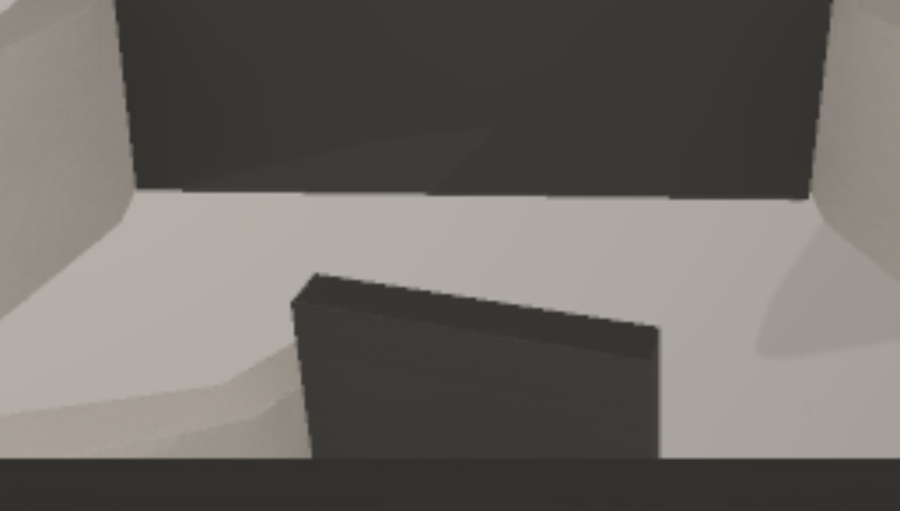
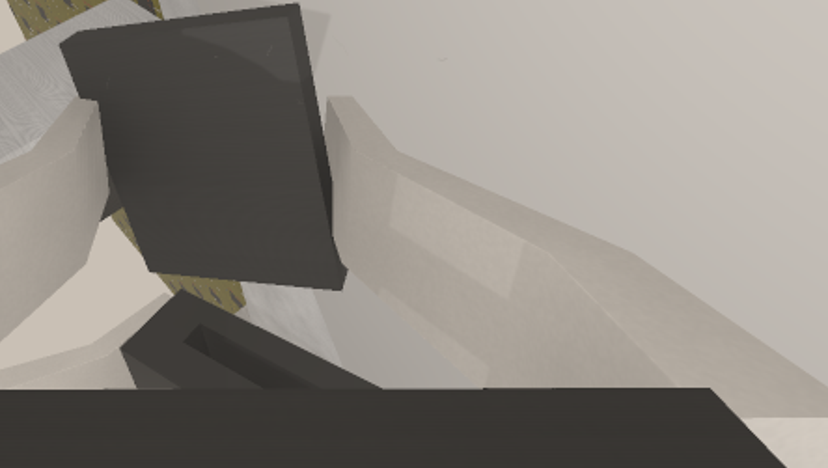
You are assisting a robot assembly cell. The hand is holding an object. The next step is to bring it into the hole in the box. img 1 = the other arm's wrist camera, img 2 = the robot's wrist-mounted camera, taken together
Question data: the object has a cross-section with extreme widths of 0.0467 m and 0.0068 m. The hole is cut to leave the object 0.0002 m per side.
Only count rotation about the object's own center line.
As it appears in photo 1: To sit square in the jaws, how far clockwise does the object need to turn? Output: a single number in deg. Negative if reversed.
+23.1
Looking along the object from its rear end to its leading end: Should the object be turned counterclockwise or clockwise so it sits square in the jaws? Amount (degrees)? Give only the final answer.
Counterclockwise, 23.1°
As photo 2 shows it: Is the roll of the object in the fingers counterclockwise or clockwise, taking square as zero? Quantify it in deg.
Clockwise, 23.1°
